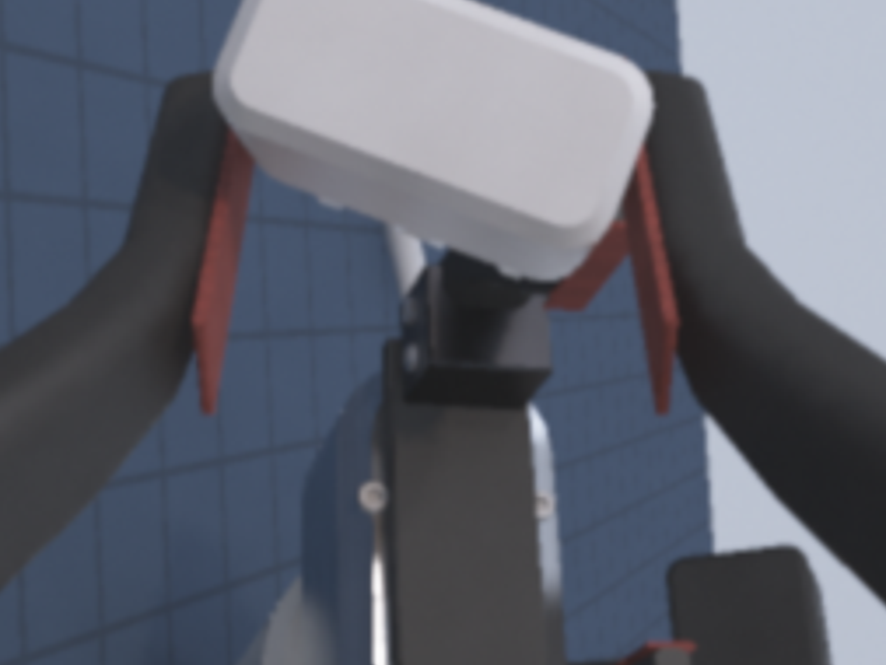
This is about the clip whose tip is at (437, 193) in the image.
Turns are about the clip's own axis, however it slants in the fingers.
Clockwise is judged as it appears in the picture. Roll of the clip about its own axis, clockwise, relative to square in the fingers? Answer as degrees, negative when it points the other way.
21.2

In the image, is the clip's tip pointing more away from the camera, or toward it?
Away

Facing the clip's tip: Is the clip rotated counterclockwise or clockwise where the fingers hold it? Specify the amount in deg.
21.2 deg counterclockwise
